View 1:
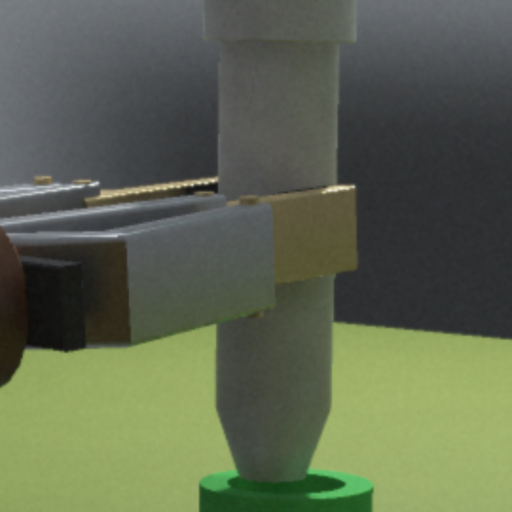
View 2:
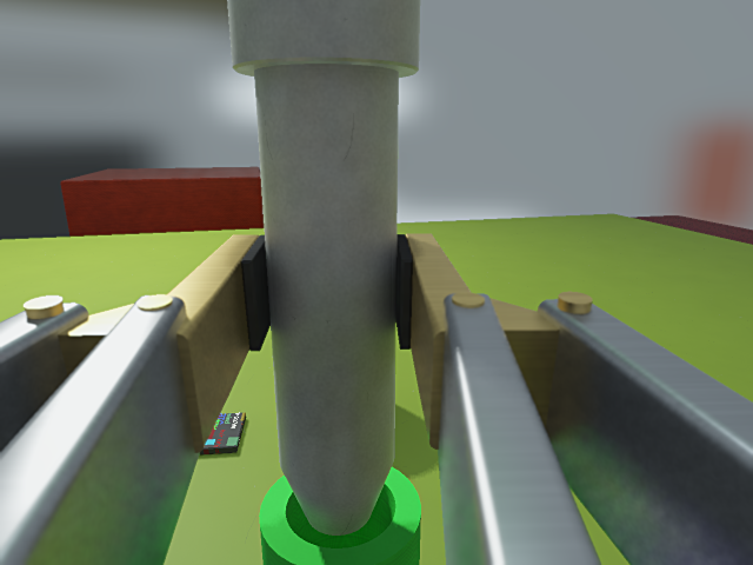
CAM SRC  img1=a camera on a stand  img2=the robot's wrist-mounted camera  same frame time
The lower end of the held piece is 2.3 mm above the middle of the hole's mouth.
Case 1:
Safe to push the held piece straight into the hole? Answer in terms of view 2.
No. Move the held piece 0.05 cm right and 0.48 cm away from the camera. Then push it straight in.
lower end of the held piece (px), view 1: (272, 476)
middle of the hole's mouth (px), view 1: (286, 482)
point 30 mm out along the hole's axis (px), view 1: (288, 363)
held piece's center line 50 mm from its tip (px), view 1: (275, 275)
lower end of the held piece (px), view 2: (339, 510)
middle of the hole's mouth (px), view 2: (341, 505)
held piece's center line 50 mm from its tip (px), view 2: (334, 333)
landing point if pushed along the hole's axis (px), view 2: (339, 518)
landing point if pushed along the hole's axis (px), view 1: (271, 484)

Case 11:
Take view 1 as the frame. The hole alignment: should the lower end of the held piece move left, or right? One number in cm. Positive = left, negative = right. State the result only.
-0.36

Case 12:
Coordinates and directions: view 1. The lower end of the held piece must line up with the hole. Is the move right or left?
right
